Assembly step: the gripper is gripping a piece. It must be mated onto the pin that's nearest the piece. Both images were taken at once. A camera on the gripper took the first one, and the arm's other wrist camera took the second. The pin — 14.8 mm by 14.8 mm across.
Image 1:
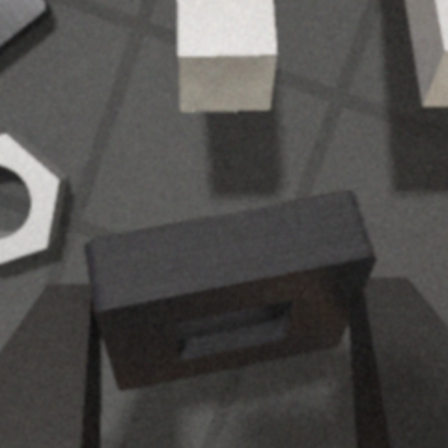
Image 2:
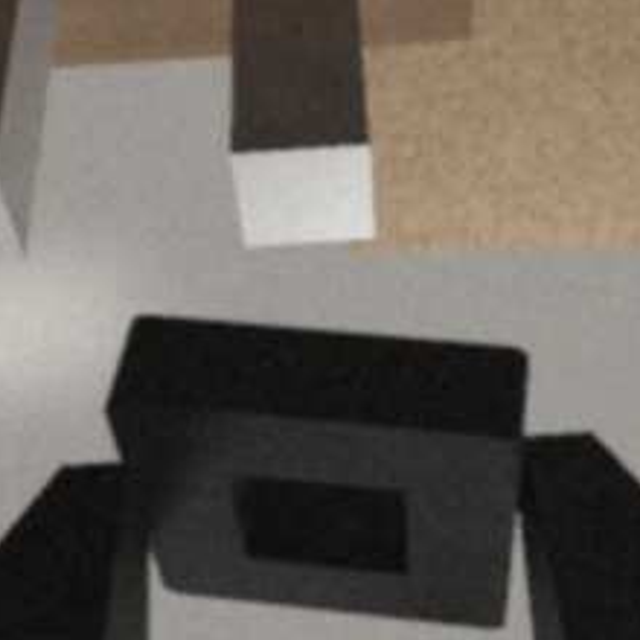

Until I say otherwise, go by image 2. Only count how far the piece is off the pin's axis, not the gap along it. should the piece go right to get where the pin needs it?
no
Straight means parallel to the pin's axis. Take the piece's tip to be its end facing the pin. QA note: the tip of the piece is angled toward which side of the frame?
Right
